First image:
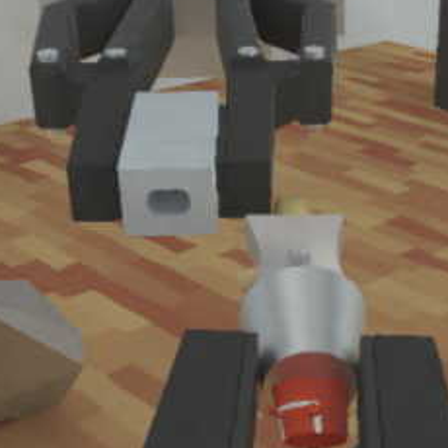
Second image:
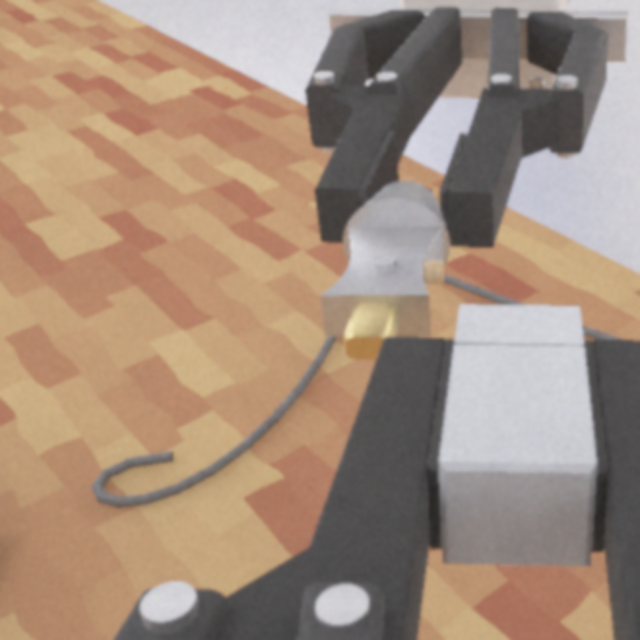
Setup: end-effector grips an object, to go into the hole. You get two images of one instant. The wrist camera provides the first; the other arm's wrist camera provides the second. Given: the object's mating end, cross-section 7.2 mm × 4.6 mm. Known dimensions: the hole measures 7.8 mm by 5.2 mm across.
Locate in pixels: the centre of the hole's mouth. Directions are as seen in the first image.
[168, 202]

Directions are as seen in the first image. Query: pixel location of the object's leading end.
[291, 206]

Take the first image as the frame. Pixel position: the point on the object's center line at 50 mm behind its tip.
[309, 382]

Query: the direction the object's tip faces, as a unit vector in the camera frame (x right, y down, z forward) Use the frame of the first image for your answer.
[-0.07, -0.48, 0.87]

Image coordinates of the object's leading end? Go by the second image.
[366, 348]

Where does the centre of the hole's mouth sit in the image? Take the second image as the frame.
[519, 347]

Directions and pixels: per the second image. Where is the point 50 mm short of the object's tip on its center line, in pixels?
[406, 212]

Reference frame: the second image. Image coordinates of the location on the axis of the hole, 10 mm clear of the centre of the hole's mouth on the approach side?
[519, 313]

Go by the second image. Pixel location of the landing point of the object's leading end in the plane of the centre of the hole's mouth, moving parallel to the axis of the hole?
[366, 351]

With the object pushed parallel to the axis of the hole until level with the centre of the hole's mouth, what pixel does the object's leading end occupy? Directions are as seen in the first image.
[291, 204]

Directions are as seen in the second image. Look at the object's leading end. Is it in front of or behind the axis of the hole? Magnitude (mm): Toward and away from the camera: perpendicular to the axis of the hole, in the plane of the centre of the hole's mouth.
Behind, 4.3 mm

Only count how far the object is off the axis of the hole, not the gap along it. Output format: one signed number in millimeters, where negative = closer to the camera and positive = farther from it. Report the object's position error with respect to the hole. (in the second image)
4.3

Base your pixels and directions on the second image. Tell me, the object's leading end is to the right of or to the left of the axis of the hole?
Left

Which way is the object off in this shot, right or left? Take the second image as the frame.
It's off to the left.
